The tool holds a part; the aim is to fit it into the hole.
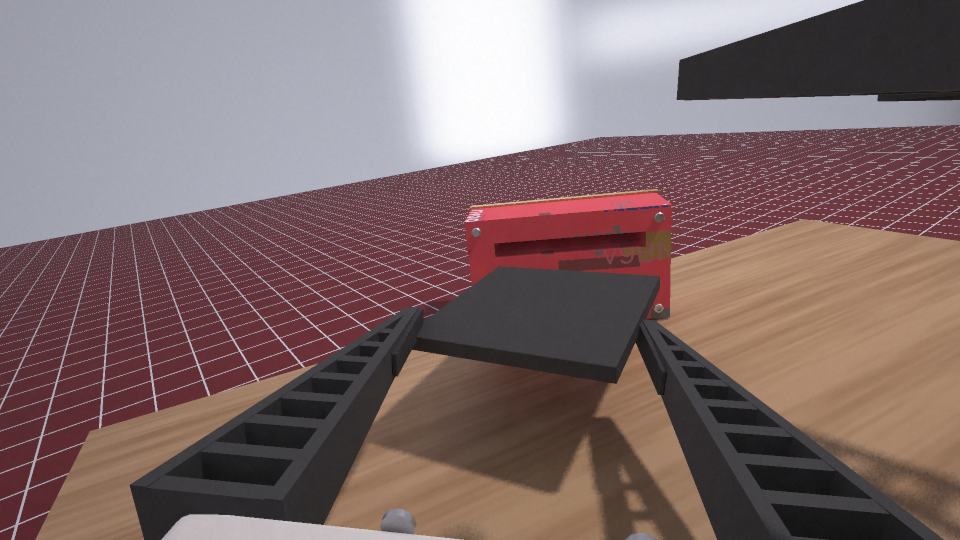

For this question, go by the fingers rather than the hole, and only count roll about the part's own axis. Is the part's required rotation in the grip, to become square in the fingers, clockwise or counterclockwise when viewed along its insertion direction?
Clockwise

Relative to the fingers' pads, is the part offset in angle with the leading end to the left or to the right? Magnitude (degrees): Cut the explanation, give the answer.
right, 21°

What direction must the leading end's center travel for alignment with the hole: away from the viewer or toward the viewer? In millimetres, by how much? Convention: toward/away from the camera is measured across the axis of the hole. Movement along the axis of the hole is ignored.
toward, 4.7 mm

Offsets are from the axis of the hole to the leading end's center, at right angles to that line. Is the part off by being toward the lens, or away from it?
Away from the lens, 4.7 mm.

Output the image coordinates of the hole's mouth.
(568, 245)

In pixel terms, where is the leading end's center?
(573, 276)

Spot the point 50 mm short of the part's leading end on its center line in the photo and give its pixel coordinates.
(528, 325)

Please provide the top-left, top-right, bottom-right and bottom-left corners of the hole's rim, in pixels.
(494, 243), (645, 231), (646, 246), (495, 258)

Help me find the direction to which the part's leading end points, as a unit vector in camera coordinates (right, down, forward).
[0.47, -0.33, 0.82]

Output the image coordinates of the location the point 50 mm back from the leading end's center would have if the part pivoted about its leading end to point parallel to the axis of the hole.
(584, 326)

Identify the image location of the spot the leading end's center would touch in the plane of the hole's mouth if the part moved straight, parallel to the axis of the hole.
(568, 254)
